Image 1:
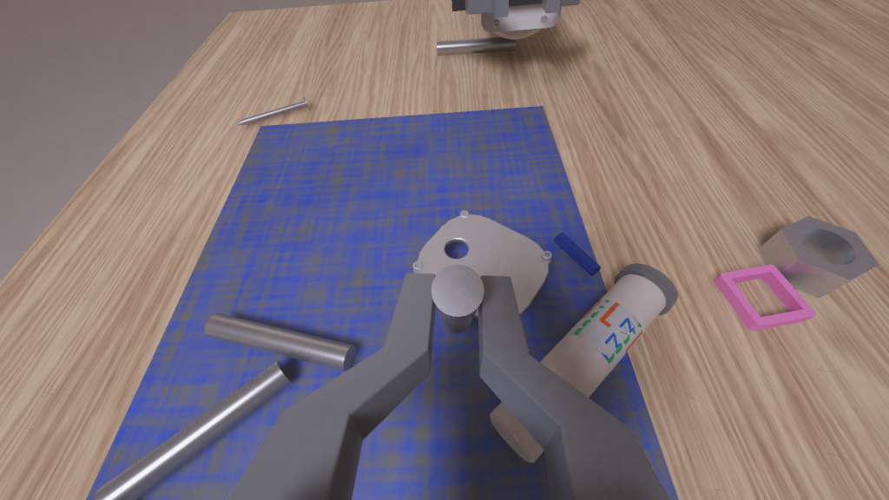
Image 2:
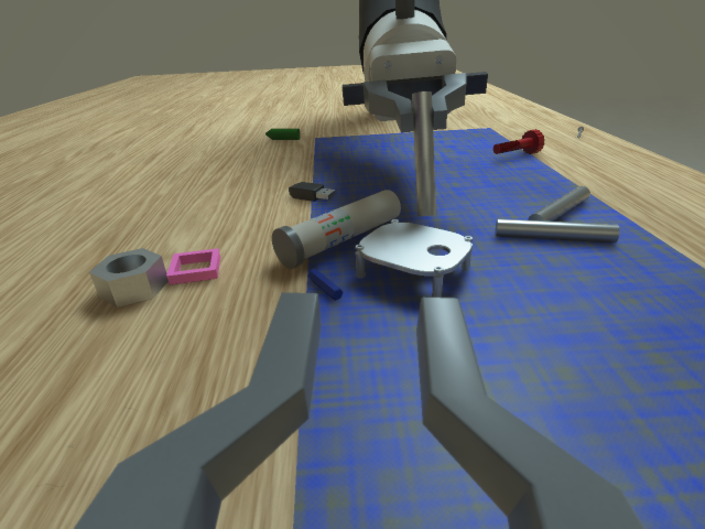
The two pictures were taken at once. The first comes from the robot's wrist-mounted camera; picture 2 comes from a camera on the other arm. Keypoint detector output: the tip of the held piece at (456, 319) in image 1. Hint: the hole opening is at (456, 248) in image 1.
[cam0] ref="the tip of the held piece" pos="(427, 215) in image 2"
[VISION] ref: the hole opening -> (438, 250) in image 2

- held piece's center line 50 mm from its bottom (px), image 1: (457, 303)
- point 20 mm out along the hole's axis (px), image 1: (455, 221)
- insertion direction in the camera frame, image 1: [0.06, 0.58, 0.81]
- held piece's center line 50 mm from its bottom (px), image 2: (423, 131)
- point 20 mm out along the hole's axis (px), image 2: (440, 216)
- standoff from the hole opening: 3.5 mm
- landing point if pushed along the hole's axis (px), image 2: (426, 220)
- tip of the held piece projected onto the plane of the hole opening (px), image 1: (456, 322)

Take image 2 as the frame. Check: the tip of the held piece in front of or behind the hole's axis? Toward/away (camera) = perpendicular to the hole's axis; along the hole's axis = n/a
behind

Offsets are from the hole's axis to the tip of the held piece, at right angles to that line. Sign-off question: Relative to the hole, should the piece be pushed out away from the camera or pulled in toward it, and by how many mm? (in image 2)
In toward the camera, 38.9 mm

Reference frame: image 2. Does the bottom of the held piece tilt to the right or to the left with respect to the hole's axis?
right

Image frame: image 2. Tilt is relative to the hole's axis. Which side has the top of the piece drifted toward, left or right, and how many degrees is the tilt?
Left, 5°

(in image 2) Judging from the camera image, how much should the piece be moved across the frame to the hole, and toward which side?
7.8 mm toward the right

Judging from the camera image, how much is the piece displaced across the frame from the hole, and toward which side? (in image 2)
7.8 mm toward the left

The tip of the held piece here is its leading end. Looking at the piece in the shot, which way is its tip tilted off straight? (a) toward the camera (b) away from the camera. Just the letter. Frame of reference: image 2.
a

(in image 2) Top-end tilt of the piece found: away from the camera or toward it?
The top end is tilted 19° away from the camera.
